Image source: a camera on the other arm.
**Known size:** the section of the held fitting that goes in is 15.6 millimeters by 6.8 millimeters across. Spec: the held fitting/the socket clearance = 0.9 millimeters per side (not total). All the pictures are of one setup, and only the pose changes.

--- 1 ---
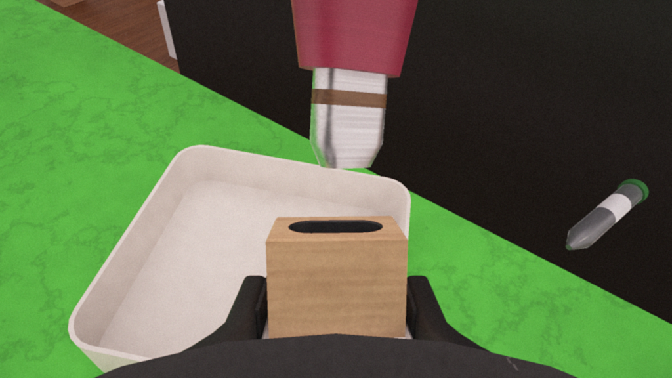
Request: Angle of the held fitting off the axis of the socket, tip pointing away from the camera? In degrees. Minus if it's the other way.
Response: 1

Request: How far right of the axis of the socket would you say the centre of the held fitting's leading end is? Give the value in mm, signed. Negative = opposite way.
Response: 1.9

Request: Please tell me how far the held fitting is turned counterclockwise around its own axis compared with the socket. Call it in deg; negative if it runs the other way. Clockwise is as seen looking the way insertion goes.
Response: 31

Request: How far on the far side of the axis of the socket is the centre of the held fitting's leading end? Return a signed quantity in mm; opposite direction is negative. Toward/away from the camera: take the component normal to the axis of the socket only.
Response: 4.0

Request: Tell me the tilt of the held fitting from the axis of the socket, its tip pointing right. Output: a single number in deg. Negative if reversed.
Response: -4

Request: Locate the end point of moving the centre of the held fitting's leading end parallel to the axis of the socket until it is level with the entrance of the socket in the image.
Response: (345, 220)

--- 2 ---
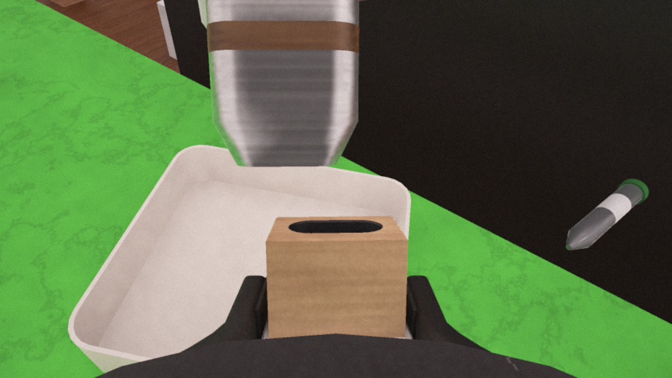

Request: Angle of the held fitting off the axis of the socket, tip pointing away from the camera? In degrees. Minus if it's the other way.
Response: 0

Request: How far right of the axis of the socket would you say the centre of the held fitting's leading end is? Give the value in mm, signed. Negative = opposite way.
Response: -6.7

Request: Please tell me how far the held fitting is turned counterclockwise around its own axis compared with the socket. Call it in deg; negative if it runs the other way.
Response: 0

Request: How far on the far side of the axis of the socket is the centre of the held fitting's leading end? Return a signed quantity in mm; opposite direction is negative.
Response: -30.8

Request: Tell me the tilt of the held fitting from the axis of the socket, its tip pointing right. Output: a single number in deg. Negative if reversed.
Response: 0

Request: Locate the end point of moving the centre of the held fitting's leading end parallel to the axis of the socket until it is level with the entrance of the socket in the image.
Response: (290, 297)

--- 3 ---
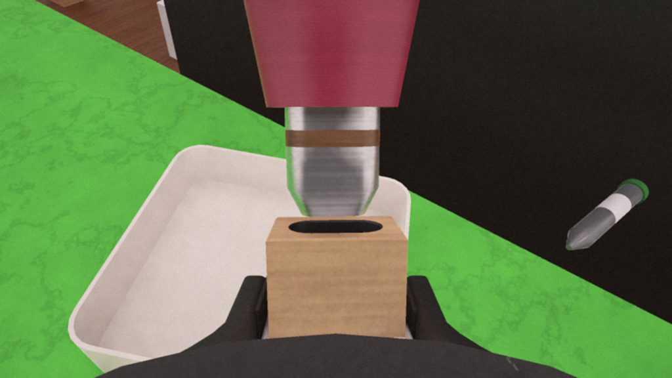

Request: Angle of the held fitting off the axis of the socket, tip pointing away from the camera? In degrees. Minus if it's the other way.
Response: 0

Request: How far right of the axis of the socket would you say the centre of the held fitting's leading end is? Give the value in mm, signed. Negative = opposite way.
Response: -0.5

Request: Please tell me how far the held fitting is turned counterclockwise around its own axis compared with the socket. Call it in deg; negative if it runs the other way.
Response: 2

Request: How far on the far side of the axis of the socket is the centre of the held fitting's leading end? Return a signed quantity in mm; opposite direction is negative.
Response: -7.5

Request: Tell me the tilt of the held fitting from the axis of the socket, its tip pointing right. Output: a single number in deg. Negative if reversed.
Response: 0

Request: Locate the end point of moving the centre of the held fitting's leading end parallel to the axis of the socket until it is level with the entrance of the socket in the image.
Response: (333, 237)
